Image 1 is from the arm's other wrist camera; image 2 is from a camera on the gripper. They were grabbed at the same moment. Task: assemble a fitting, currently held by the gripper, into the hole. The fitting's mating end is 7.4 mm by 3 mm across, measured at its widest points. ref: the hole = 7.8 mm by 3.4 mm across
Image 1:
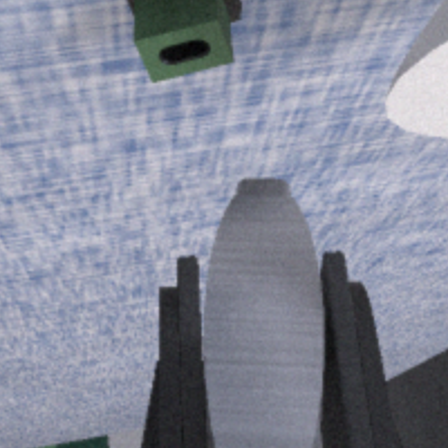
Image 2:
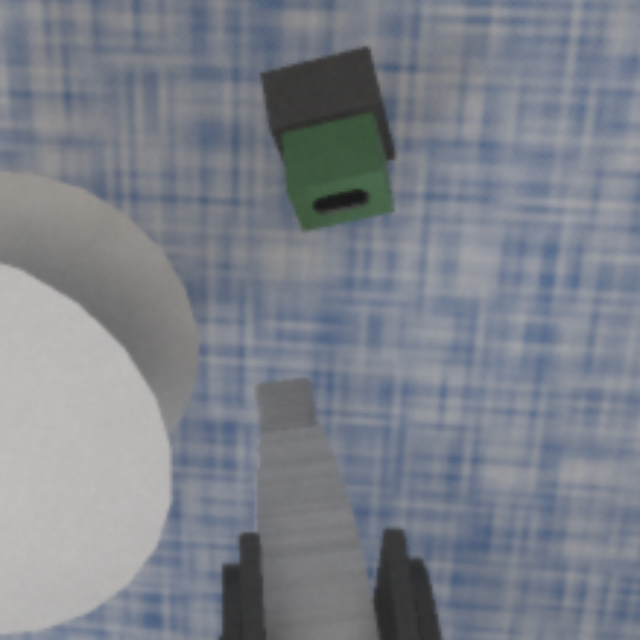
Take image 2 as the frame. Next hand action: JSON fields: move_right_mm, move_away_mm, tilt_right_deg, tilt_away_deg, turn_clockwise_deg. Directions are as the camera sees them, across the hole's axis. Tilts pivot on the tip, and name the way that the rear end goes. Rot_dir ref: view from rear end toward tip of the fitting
{"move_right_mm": 10.2, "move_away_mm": -0.1, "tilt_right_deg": -4, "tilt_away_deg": -19, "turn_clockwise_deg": -17}

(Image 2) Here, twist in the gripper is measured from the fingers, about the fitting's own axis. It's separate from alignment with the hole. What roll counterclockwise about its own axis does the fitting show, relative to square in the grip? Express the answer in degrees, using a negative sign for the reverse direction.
-1

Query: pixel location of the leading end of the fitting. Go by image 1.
(263, 187)

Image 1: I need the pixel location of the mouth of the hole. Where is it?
(184, 52)

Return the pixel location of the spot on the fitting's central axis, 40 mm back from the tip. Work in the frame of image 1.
(263, 377)

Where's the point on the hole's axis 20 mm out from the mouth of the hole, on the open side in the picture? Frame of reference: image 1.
(188, 142)

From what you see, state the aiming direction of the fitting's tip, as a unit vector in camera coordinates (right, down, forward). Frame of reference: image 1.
[0.07, -0.30, 0.95]

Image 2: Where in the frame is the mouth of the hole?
(341, 202)

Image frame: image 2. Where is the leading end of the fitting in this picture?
(283, 382)

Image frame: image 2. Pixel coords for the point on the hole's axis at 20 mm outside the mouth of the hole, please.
(354, 312)

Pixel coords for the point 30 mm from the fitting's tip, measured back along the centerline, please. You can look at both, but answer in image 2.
(318, 626)

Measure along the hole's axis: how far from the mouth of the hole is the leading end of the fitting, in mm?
30 mm

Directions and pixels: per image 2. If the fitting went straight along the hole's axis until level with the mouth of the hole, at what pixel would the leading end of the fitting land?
(271, 209)

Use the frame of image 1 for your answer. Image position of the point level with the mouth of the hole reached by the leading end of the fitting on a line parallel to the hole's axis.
(247, 45)

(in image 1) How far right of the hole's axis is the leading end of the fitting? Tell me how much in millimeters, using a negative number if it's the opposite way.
10

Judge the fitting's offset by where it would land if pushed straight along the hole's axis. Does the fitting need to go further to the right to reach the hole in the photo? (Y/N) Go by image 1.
N
